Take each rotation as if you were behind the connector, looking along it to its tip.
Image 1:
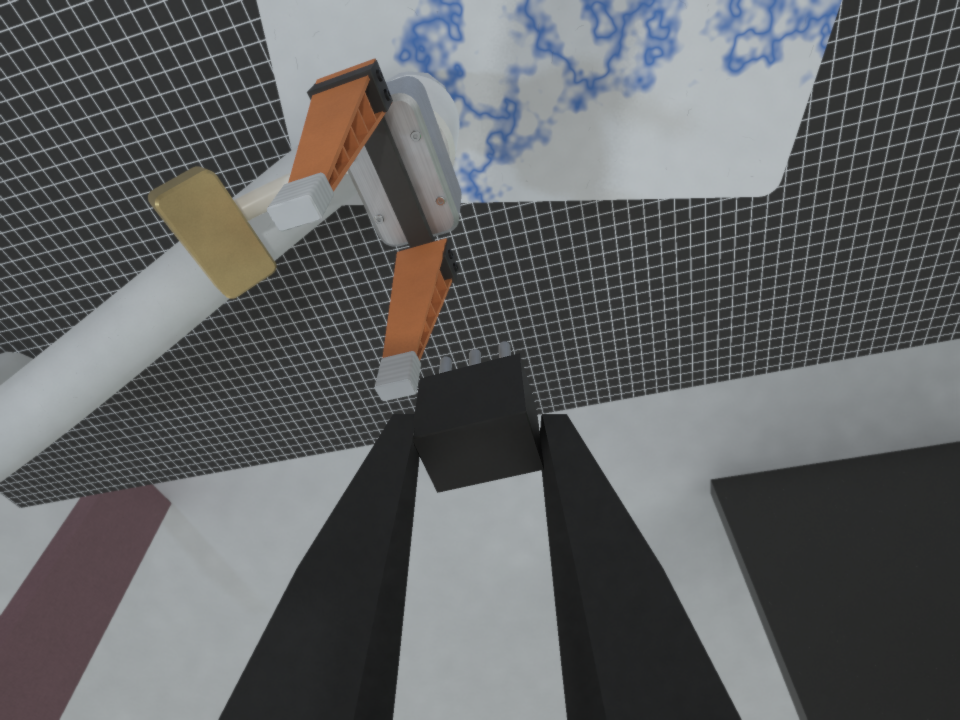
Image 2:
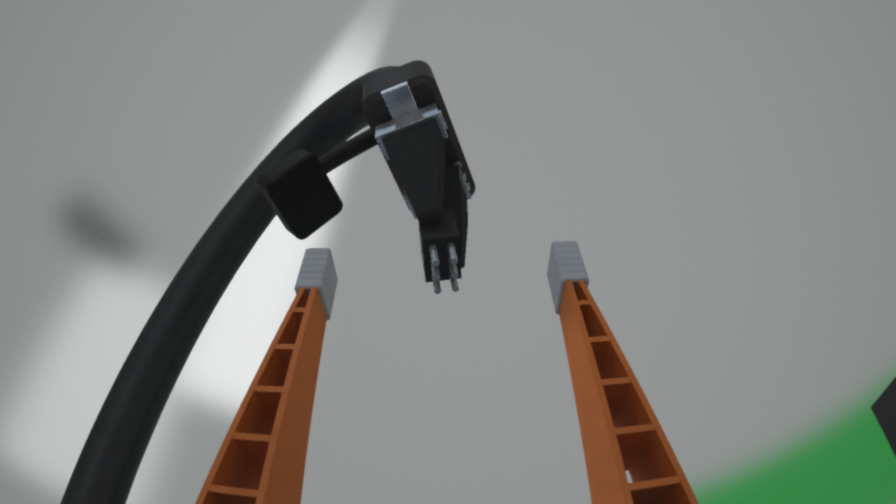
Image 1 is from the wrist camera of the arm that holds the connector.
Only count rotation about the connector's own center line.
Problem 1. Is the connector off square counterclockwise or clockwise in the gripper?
Counterclockwise
